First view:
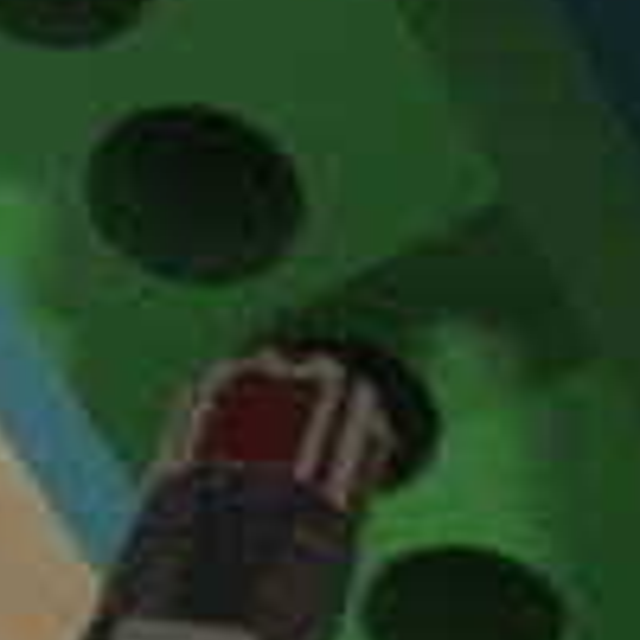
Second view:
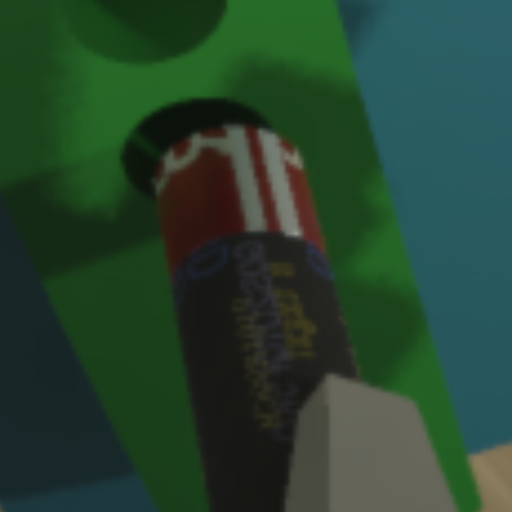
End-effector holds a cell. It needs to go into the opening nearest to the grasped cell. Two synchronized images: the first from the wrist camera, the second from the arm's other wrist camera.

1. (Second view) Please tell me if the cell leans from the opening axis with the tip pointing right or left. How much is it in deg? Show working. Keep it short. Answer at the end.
Tip at (228, 175)
30 mm back along its center line: (278, 406)
If it were straight, that would be at (293, 400)
The difference has a component of 15.5 px left
At about 12.13 px/mm, that's 15.5 / 12.13 = 1.3 mm
Its back end leans asin(1.3 / 30) = 2° that way, so its tip points right
Answer: right, 2°
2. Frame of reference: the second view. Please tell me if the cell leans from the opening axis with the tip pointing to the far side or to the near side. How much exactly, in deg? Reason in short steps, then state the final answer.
If it were straight, the cell would be seen about 44° from end-on
It's seen about 45° from end-on
Its back end leans 45 - 44 = 1° to the far side, so its tip points to the near side
Answer: near side, 1°
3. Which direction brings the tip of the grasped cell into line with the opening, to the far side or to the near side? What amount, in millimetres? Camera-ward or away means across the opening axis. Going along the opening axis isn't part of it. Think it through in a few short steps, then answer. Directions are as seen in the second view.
The second view: tip at (228, 175), opening at (198, 153)
The first view: tip at (286, 426), opening at (332, 420)
Let g be the gap along the axis, d the offset away from the second view's camera, and s the offset to the right in the second view
s ≈ 2.2 mm
In the second view it looks 2.9 mm out along the axis: 0.69 g + 0.72 d - 0.01 s = 2.9
In the first view it looks 1.4 mm out along the axis: 0.61 g - 0.61 d + 0.49 s = 1.4
Solving: g = 2.3 mm, d = 1.8 mm
Answer: near side, 1.8 mm
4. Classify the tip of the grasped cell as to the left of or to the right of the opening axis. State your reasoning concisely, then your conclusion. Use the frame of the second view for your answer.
Tip at (228, 175), opening at (198, 153)
Gap along the axis ≈ 2.3 mm
Pushed straight in, it lands at (224, 160)
Its miss has a component of 22.6 px right
Scale that way ≈ 10.34 px/mm
Offset = 22.6 / 10.34 = 2.2 mm
Answer: right
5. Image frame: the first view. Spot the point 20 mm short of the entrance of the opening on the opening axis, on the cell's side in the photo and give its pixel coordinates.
(268, 593)
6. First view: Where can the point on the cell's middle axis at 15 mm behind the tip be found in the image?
(243, 550)
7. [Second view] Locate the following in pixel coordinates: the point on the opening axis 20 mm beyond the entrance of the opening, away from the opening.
(236, 295)
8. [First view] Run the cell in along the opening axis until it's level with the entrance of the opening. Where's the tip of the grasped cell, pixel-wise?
(293, 408)
